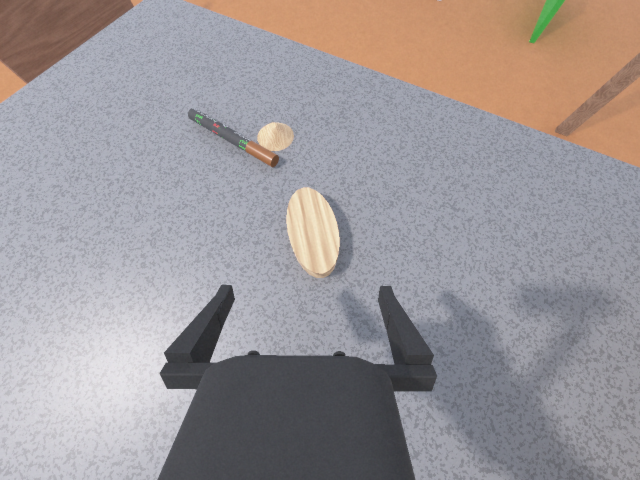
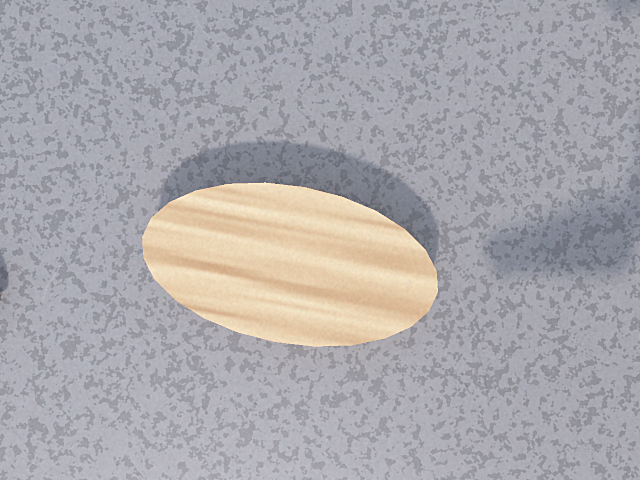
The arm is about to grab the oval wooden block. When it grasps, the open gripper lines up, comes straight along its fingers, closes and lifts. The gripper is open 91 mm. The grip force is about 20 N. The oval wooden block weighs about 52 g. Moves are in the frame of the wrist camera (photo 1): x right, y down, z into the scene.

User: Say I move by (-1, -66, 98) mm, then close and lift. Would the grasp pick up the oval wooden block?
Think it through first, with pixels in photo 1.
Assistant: Open fingertips: (265, 207) and (354, 208)
Their height above the table: 36 mm
Way in: clear.
Between the pads: nothing. They close 14 mm to the side of it.
Answer: No

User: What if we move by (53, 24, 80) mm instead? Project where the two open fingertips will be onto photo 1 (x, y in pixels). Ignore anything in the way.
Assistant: (319, 300) and (415, 301)

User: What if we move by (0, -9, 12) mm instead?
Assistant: (240, 275) and (374, 276)

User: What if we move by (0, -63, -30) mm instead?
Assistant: (213, 180) and (392, 180)

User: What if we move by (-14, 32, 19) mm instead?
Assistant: (223, 331) and (352, 332)
